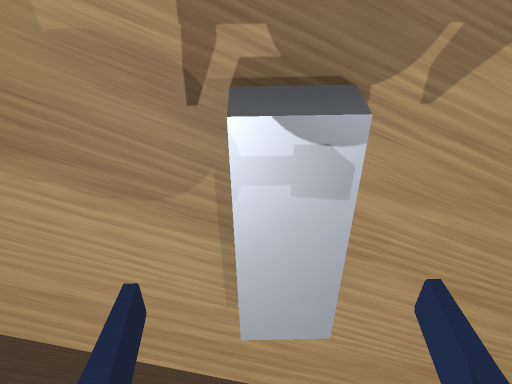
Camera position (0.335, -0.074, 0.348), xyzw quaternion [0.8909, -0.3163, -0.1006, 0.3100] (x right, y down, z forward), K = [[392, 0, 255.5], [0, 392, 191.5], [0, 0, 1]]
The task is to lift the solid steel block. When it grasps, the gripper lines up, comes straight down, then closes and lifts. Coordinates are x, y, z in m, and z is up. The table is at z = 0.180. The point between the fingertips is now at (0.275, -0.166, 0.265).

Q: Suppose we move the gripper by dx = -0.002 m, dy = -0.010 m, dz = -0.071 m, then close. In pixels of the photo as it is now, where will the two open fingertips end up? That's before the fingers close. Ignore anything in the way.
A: (186, 190) and (375, 188)

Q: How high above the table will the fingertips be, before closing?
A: 0.014 m

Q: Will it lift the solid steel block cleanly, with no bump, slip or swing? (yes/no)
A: no

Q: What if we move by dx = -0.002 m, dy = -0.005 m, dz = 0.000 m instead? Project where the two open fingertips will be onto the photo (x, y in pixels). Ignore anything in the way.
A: (150, 306) and (421, 302)

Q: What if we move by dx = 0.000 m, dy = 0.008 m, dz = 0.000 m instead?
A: (124, 286) and (409, 282)
